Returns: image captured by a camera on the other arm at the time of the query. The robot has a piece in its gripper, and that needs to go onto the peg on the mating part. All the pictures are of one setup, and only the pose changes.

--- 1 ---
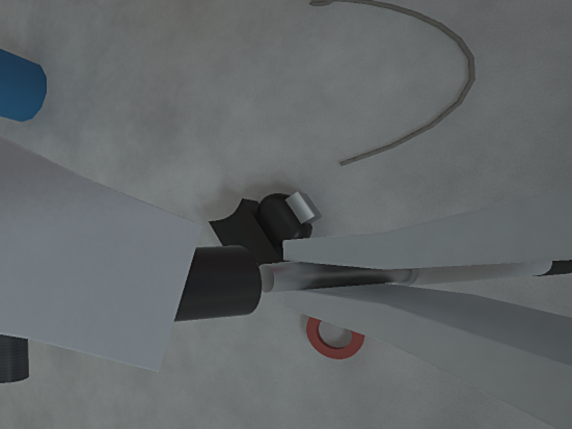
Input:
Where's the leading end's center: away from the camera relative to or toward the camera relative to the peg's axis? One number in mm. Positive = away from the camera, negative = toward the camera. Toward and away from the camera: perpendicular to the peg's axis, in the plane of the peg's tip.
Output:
0.0
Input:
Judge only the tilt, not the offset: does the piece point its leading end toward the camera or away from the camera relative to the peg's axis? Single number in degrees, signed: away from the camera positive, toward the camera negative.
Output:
0.0
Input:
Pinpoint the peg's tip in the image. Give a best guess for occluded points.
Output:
(265, 278)

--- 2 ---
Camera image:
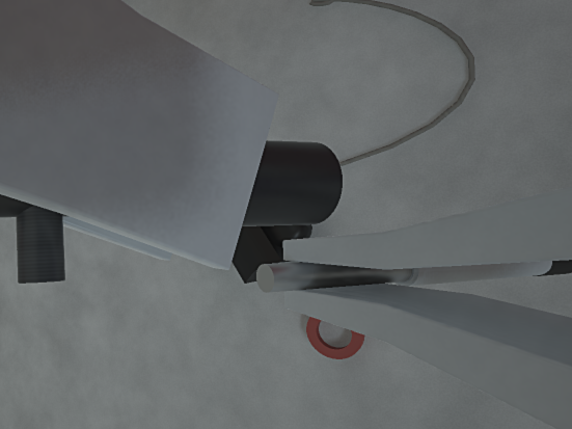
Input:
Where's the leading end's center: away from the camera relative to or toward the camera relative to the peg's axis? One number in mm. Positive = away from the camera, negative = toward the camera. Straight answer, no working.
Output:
-16.2
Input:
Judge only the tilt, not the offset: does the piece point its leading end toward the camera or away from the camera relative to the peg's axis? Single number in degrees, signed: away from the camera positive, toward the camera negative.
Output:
0.0
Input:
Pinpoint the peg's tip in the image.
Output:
(265, 278)

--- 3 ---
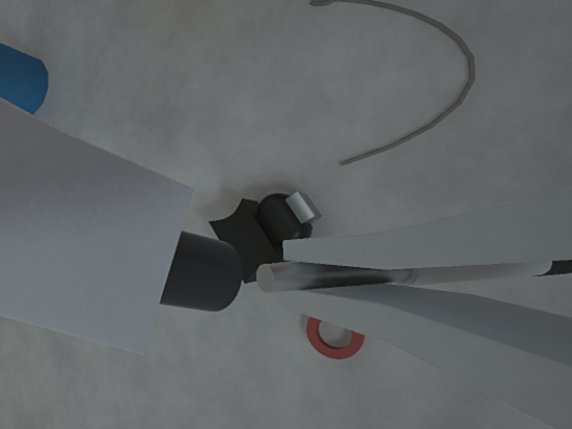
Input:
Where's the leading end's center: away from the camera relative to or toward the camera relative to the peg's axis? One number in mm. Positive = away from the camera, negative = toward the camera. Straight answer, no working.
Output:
-1.3
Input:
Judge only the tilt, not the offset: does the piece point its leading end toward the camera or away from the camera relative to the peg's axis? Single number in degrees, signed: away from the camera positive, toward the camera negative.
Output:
16.4
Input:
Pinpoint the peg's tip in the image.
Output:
(265, 278)

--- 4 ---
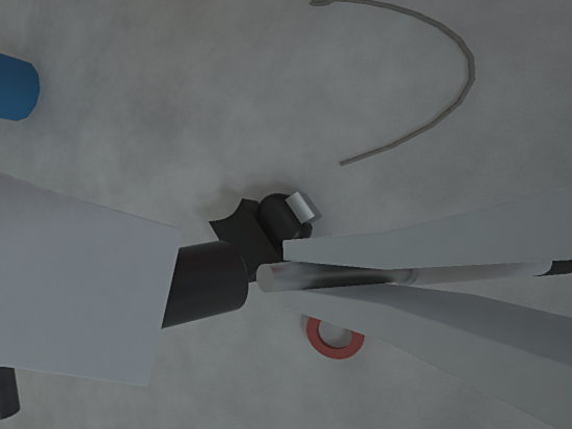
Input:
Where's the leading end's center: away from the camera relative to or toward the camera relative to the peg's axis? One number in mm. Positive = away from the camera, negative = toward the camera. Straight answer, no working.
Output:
-1.1
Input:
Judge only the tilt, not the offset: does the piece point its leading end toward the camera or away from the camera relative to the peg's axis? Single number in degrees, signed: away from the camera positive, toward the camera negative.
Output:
2.8
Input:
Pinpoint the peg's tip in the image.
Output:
(265, 278)

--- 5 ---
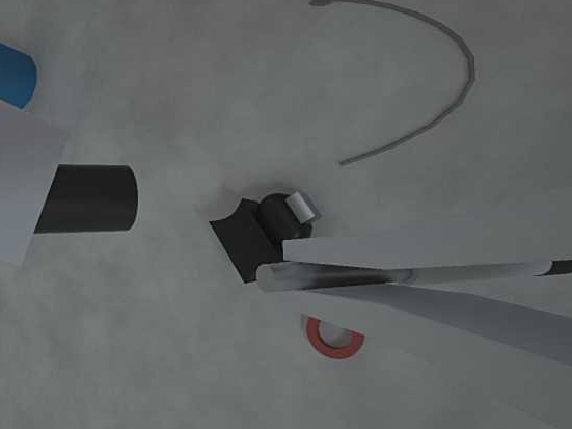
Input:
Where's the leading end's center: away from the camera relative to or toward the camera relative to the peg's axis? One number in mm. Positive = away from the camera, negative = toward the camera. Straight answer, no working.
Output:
8.6
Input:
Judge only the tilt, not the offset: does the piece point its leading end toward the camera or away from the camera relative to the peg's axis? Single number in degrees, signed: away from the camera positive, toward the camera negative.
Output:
0.0
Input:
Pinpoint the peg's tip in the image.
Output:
(265, 278)

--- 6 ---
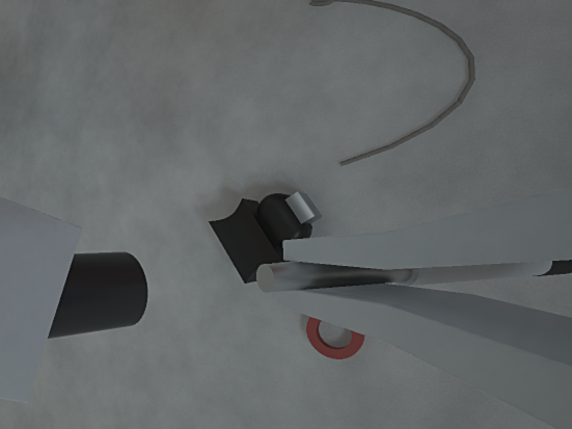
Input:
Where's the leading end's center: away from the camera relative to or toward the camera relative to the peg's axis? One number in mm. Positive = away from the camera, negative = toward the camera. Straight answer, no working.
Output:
1.2
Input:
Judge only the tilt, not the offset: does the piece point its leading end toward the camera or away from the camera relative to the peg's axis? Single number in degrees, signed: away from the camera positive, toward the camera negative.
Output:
17.0
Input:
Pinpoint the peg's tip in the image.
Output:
(265, 278)
